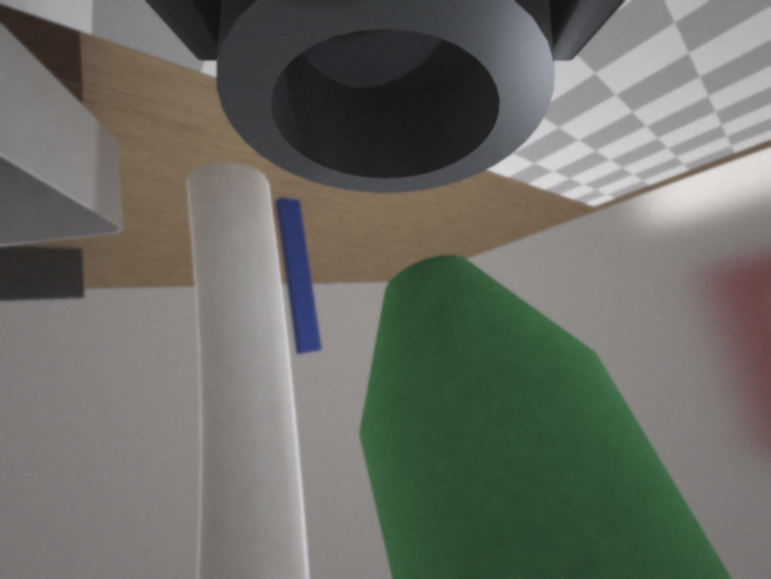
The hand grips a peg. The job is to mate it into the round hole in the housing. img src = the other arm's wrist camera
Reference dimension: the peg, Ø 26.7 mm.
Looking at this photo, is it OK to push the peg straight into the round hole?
No. Swing the peg's back end 17 degrees left and 19 degrees farther from the camera, pivoting on its tip. Move the peg 5.6 mm left and 1.4 mm closer to the camera. Then slide it straight in.
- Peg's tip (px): (427, 282)
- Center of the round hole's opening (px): (385, 126)
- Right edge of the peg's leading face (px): (470, 270)
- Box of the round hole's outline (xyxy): [271, 30, 499, 177]
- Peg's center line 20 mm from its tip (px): (489, 437)
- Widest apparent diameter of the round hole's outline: 228 px
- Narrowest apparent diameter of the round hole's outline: 148 px
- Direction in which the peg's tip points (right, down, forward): [-0.27, -0.84, 0.47]
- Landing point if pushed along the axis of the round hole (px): (424, 131)
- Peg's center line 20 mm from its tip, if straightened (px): (430, 440)
